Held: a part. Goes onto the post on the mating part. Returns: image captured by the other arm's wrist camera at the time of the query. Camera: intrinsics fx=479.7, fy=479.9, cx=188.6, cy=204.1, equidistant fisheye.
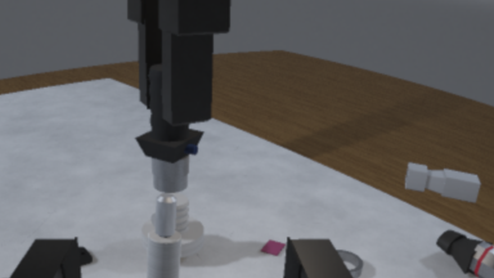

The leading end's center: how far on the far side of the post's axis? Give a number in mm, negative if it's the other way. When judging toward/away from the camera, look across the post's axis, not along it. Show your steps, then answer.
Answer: Leading end at (170, 185), post at (166, 195)
Gap along the axis ≈ 6.9 mm
Pushed straight on, it lands at (169, 197)
Its miss has a component of 2.0 px nearer to the camera
Scale that way ≈ 0.67 px/mm
Offset = 2.0 / 0.67 = 3.0 mm
=> -3.0

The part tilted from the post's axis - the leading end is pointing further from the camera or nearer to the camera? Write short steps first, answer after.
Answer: If it were straight, the part would be seen about 70° from end-on
It's seen about 64° from end-on
Its tail end leans 70 - 64 = 6° nearer to the camera, so its leading end points further from the camera
=> Further

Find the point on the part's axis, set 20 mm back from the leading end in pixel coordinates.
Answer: (170, 150)

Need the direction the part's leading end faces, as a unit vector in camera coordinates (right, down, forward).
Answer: [-0.01, 0.88, 0.48]

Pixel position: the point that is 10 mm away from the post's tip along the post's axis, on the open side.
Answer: (167, 177)

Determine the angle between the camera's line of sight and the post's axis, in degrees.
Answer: 69

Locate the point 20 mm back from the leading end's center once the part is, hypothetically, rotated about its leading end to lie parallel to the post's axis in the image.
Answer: (172, 149)
